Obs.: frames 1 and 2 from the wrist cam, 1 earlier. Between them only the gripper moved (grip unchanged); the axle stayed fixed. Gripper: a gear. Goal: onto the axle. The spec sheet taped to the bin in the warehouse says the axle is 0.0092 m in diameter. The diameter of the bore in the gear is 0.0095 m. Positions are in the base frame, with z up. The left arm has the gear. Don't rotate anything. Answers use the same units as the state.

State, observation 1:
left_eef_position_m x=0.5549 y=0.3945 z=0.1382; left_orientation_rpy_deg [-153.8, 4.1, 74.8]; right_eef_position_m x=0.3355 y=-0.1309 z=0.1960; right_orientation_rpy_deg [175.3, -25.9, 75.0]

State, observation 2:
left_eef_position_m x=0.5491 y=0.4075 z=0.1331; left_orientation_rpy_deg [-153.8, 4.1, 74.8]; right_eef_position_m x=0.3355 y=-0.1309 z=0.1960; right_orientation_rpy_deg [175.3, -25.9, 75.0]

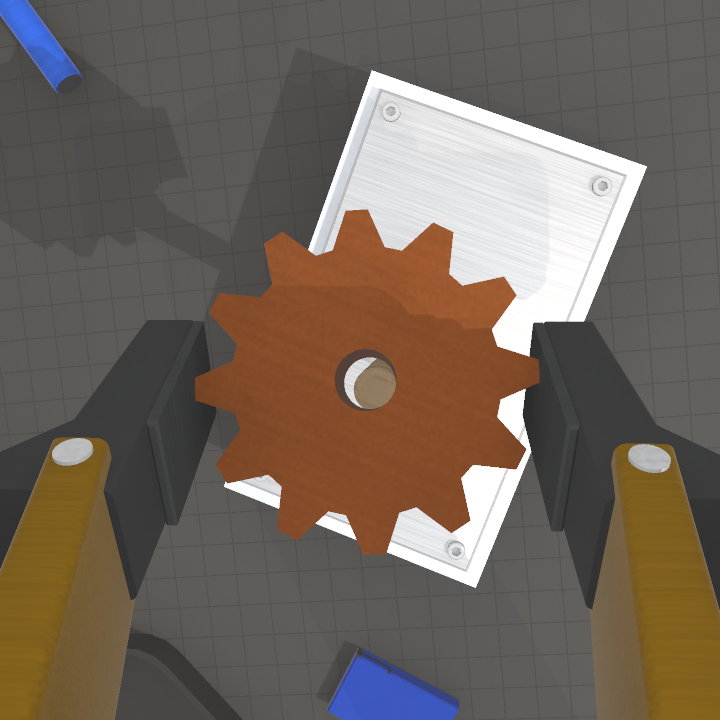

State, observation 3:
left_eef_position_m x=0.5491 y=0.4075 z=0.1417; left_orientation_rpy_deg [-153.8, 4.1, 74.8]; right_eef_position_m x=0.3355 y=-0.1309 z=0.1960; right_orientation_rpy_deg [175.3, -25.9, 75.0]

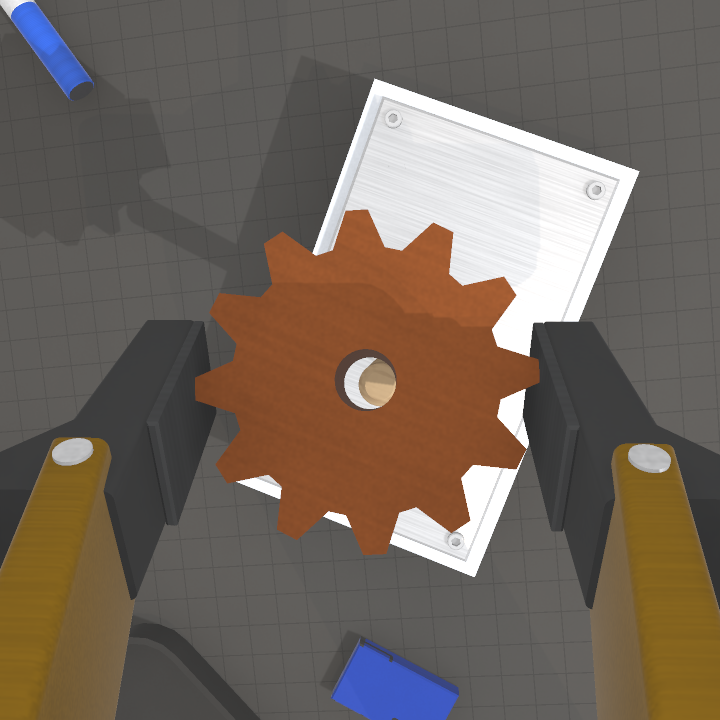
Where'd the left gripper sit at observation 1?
x=0.5549 y=0.3945 z=0.1382

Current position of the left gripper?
x=0.5491 y=0.4075 z=0.1417
